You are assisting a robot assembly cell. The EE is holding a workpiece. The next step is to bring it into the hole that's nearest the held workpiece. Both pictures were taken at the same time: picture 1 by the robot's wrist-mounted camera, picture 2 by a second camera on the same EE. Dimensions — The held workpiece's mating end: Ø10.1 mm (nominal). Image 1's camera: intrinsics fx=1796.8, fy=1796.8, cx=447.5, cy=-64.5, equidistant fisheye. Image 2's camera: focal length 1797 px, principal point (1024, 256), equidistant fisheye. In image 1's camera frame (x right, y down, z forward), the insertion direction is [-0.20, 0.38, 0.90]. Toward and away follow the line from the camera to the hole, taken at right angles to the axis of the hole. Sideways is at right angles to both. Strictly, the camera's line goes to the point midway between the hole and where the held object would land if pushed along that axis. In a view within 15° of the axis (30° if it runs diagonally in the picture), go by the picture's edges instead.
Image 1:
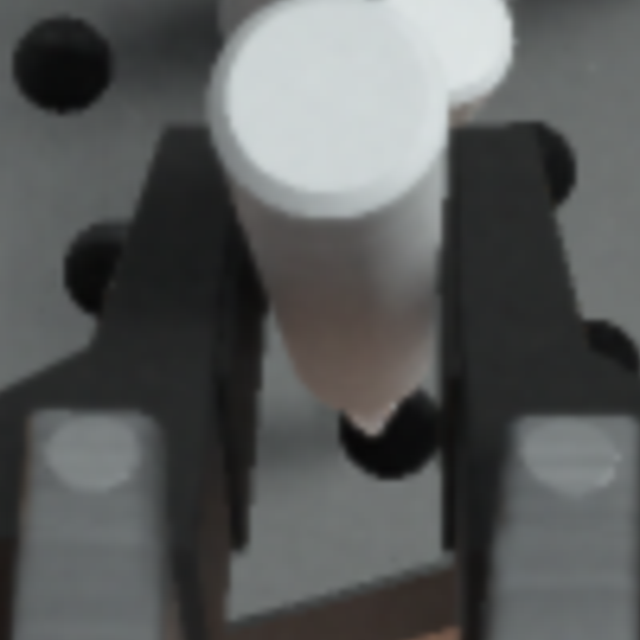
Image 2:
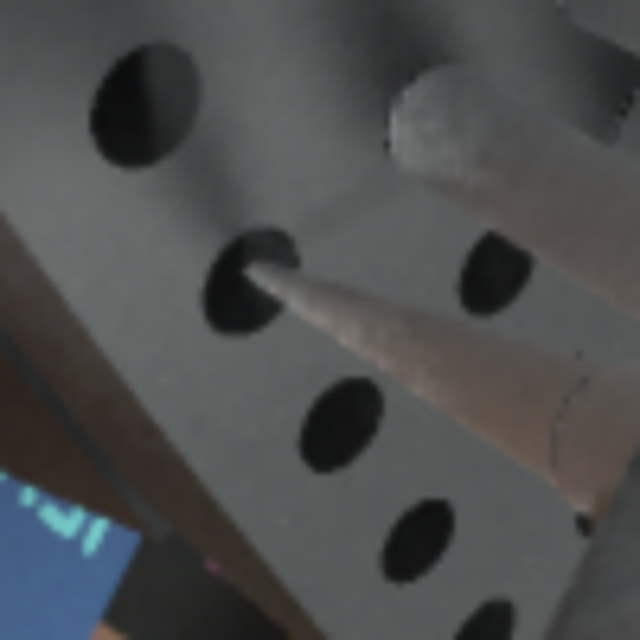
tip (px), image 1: (372, 425)
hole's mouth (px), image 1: (390, 427)
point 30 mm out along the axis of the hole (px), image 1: (449, 386)
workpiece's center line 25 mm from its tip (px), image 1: (366, 384)
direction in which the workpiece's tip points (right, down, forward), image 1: [-0.02, 0.41, 0.91]
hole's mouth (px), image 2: (251, 282)
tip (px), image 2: (257, 270)
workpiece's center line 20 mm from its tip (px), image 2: (392, 335)
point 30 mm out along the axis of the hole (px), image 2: (467, 443)
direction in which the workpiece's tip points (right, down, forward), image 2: [-0.83, -0.26, 0.49]
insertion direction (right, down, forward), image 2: [-0.81, -0.42, 0.40]
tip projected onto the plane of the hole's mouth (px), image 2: (248, 263)
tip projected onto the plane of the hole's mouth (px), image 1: (370, 427)
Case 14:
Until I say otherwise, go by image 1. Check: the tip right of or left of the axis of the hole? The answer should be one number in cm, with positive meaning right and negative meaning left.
-0.21
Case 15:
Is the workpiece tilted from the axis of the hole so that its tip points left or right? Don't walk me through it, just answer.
right
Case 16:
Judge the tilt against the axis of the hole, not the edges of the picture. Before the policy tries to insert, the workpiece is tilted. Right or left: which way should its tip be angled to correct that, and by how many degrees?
Left, 11 degrees
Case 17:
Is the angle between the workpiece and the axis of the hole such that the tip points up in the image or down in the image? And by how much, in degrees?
1° down
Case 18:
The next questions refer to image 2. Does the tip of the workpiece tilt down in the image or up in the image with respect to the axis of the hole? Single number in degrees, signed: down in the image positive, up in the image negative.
7
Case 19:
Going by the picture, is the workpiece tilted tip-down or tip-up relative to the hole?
tip-down
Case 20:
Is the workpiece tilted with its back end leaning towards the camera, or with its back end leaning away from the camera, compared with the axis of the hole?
towards
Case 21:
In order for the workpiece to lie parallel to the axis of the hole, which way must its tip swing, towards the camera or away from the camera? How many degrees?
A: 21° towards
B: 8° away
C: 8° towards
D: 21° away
C
